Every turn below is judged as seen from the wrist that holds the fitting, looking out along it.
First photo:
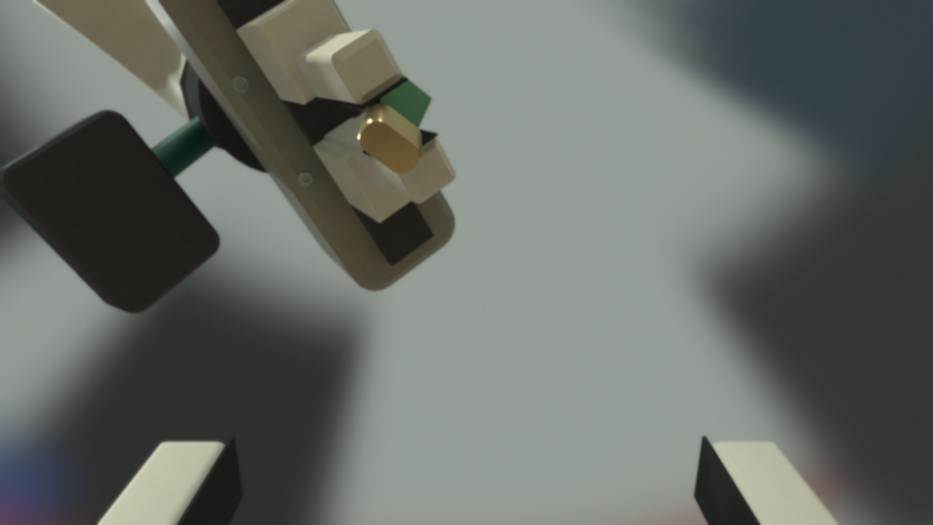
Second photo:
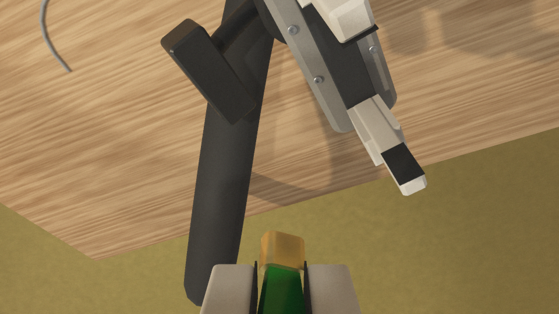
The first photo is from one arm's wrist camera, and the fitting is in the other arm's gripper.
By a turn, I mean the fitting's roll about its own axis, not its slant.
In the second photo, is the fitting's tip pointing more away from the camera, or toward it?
away

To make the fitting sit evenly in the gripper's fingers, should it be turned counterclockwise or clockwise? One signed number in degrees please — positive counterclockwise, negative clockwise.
24
